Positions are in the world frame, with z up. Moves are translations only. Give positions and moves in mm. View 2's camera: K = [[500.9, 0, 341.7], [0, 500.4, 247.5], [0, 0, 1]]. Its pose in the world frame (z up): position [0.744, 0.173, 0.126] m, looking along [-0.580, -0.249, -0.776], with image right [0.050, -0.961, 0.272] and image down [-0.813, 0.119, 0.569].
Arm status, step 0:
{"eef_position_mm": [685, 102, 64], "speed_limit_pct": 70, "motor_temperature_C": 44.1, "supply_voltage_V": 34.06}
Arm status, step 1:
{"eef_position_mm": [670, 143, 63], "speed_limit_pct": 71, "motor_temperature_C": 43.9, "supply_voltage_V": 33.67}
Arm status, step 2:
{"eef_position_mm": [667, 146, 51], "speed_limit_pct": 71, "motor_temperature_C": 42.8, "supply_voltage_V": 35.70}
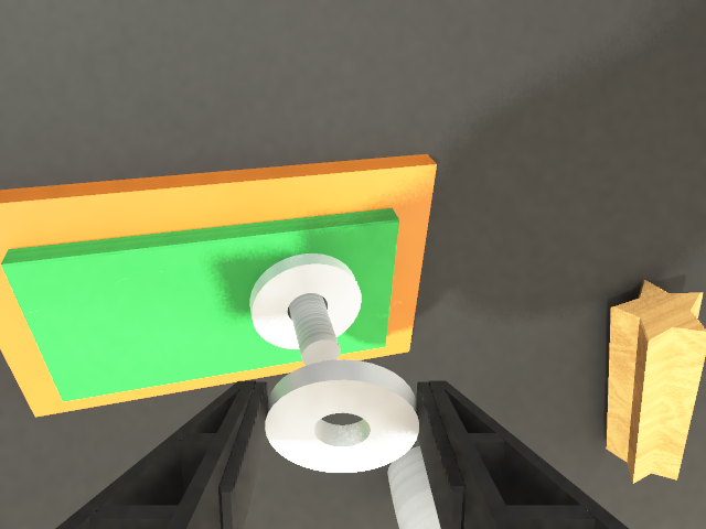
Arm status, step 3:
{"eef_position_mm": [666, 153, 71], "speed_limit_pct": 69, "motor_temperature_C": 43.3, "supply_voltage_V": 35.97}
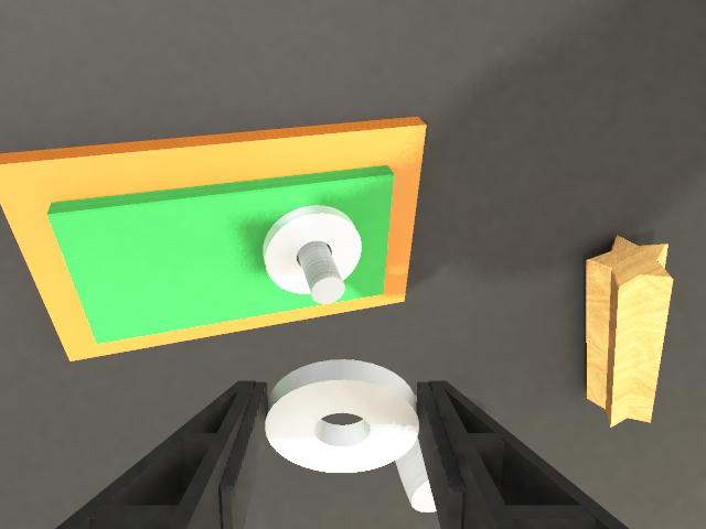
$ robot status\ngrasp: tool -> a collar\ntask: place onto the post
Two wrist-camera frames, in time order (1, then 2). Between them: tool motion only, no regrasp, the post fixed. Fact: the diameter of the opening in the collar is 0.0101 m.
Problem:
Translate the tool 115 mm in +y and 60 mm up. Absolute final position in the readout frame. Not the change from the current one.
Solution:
[666, 268, 131]
